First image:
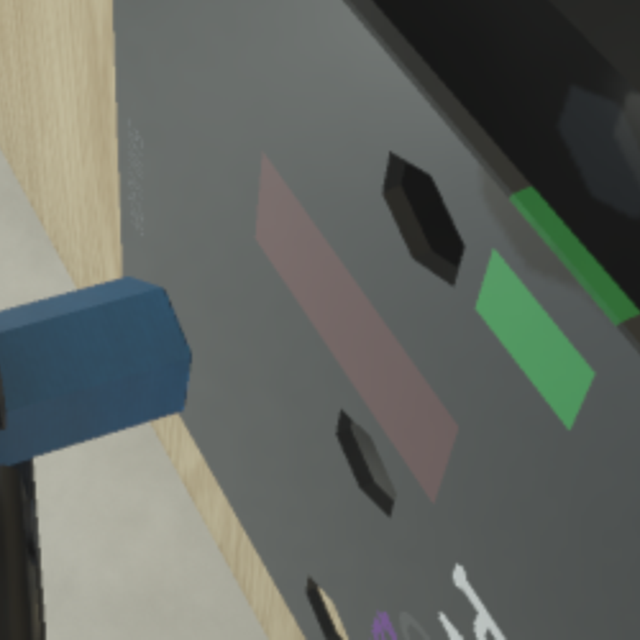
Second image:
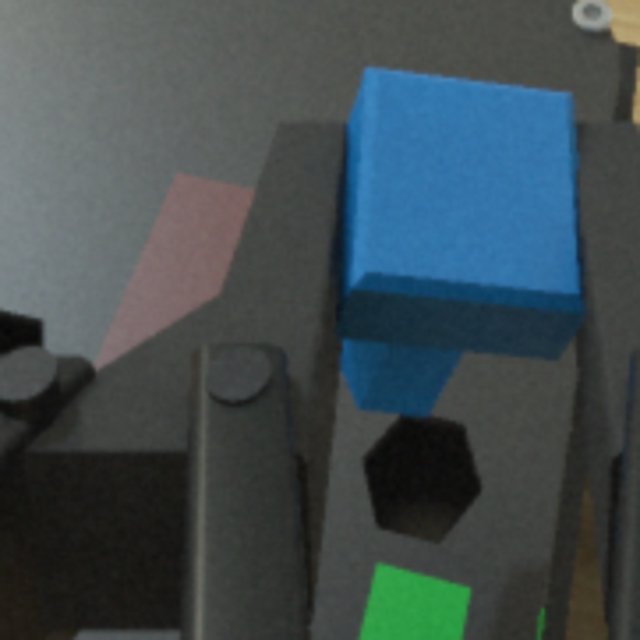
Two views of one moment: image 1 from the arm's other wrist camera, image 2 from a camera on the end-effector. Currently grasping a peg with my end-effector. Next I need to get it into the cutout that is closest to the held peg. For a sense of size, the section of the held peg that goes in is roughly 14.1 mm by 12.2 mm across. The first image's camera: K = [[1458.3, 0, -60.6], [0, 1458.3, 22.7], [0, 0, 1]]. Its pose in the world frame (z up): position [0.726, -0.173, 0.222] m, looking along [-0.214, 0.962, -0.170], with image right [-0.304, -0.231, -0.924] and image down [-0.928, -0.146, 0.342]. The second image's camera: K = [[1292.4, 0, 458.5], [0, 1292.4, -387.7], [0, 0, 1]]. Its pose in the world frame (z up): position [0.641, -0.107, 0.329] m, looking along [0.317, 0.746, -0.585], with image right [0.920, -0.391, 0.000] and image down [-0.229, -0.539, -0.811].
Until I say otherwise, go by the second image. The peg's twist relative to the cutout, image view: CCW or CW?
CCW

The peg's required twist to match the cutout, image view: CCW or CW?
CW

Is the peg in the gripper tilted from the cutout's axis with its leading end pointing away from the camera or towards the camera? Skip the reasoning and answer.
away

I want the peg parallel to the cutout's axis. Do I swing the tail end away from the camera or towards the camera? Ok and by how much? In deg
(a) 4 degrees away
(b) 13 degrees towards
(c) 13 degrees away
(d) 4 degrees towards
a

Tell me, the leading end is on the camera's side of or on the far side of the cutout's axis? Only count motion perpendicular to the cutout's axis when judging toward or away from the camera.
far side

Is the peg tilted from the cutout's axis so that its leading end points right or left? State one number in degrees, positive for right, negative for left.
-12

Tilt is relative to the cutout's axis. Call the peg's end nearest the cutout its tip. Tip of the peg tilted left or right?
Left

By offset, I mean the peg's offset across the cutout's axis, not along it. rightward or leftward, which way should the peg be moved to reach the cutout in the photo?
rightward

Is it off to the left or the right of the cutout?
left
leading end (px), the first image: (159, 340)
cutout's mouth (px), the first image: (421, 218)
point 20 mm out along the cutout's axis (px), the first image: (244, 293)
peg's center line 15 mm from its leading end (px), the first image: (20, 381)
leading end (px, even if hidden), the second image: (395, 350)
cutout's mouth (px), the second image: (421, 474)
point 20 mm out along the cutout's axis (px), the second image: (418, 395)
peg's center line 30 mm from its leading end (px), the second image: (458, 210)
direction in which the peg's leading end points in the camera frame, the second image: [-0.22, 0.76, 0.61]
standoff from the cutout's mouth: 29.2 mm
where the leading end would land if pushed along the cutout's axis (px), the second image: (402, 469)
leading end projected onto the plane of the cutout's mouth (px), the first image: (418, 231)

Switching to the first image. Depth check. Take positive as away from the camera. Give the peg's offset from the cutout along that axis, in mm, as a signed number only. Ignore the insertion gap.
+2.1

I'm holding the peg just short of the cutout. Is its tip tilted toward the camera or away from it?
Away from the camera.

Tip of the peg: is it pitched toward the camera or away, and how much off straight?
Away, 12°
